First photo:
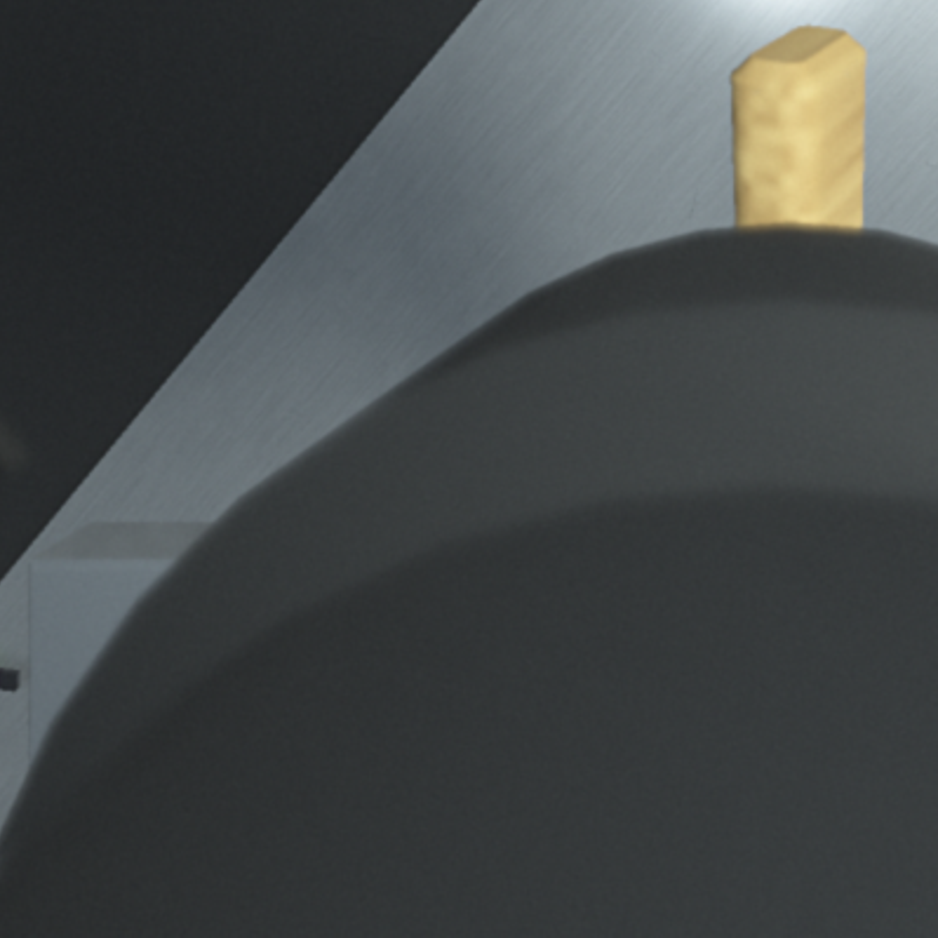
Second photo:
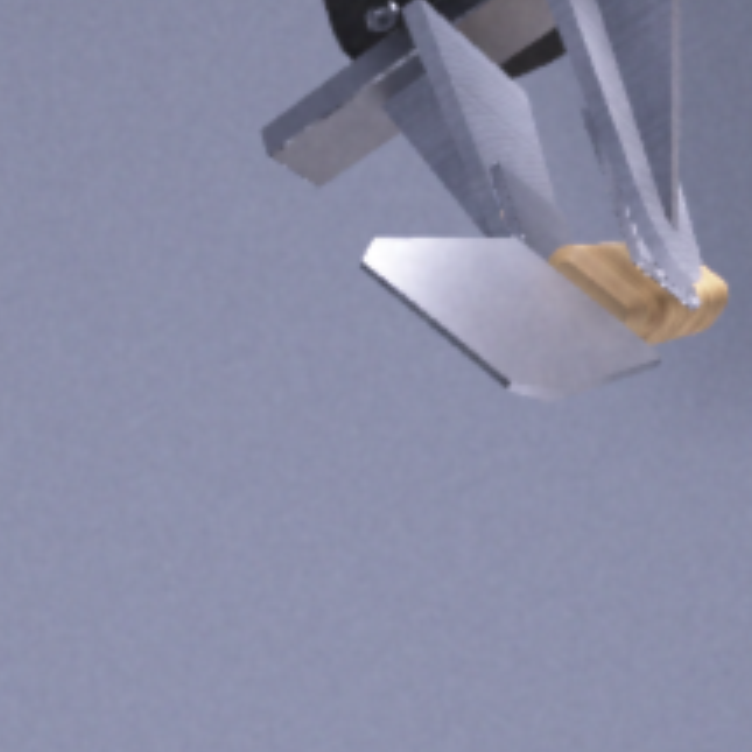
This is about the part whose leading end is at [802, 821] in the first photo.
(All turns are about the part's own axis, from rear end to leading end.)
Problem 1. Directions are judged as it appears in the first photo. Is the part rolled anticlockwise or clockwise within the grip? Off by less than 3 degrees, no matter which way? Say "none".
Clockwise
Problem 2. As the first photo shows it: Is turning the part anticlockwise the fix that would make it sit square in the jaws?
Yes
